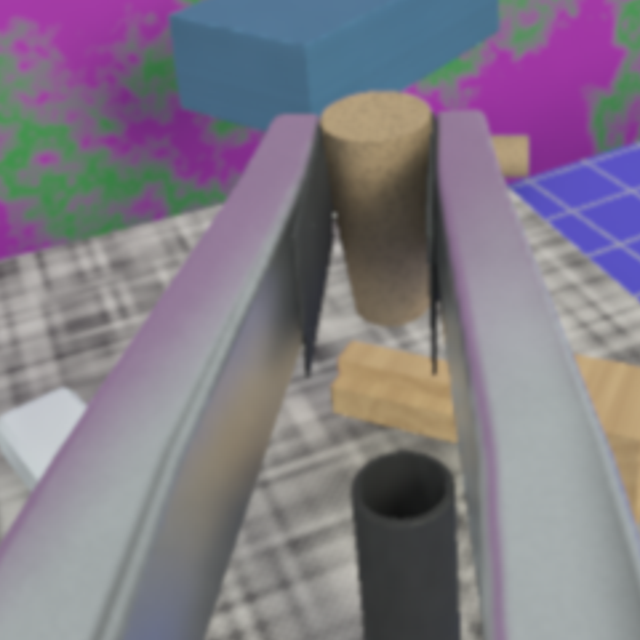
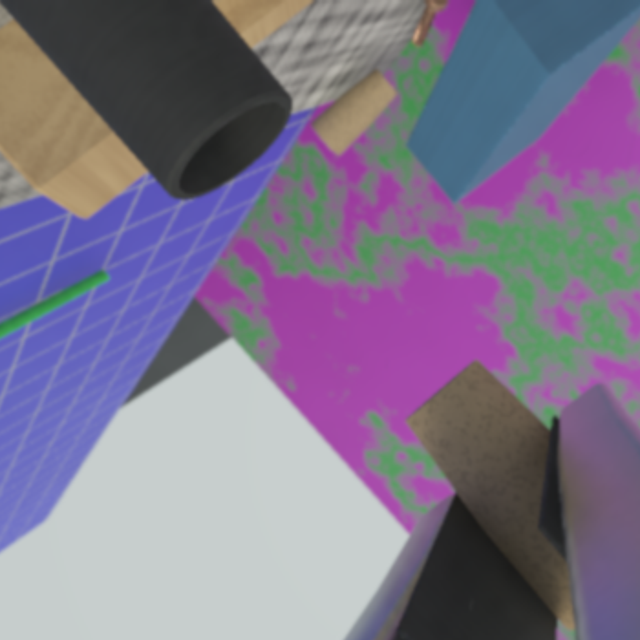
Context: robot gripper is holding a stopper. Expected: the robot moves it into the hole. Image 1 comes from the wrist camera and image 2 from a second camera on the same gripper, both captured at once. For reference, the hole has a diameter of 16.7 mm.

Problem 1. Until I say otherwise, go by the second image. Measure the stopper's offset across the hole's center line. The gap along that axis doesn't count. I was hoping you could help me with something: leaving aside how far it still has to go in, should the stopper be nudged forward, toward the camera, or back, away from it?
forward
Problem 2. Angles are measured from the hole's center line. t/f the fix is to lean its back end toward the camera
false
